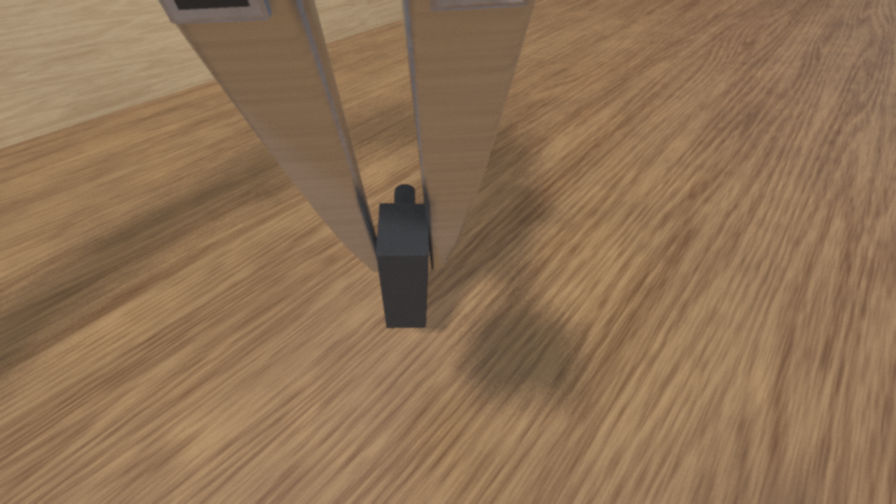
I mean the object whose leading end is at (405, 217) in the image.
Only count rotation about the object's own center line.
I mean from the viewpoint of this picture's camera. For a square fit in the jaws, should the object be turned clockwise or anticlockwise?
Anticlockwise
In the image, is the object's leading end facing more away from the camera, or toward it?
Away
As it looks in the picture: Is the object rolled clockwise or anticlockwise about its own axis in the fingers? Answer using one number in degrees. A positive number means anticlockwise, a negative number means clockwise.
-5
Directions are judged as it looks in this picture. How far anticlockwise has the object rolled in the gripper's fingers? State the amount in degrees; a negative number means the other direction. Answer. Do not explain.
-5
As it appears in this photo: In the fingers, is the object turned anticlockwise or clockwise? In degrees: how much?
Clockwise, 5 degrees
